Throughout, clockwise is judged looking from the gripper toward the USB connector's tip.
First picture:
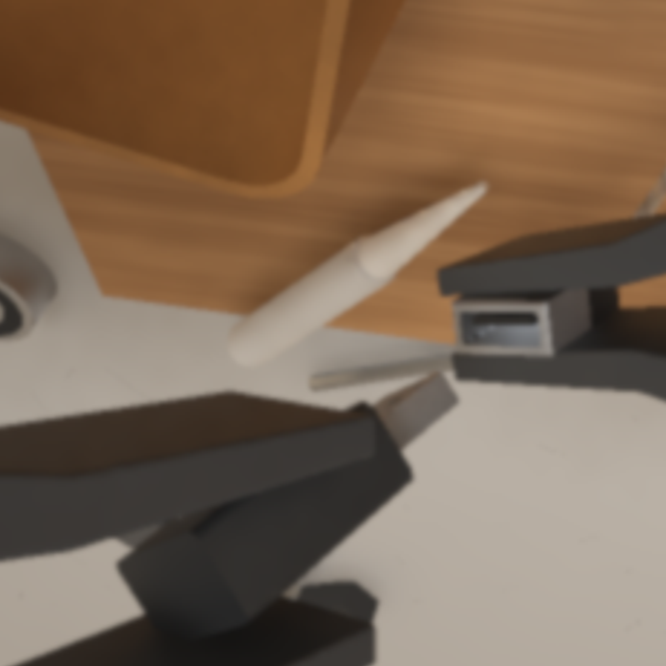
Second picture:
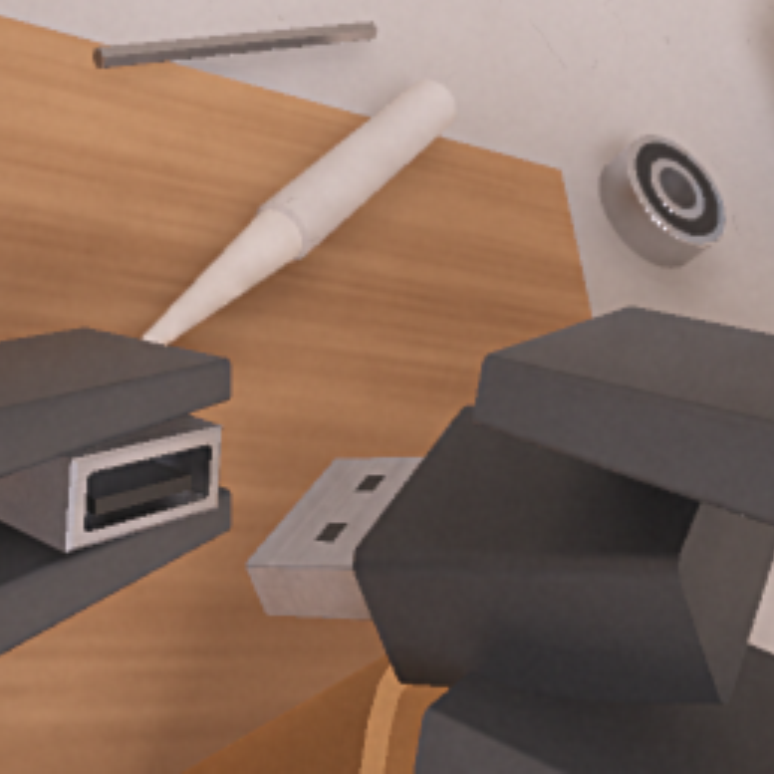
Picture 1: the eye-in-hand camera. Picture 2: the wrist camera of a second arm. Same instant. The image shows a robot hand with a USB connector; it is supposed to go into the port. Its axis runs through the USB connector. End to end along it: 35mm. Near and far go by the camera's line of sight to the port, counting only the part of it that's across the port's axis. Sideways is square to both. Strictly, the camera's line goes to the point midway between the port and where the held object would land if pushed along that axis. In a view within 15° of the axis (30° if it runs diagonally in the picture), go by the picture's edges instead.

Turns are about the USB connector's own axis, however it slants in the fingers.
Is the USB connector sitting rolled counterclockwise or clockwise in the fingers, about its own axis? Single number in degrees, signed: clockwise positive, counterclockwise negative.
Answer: -24

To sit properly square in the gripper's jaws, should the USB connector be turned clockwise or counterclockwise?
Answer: Clockwise
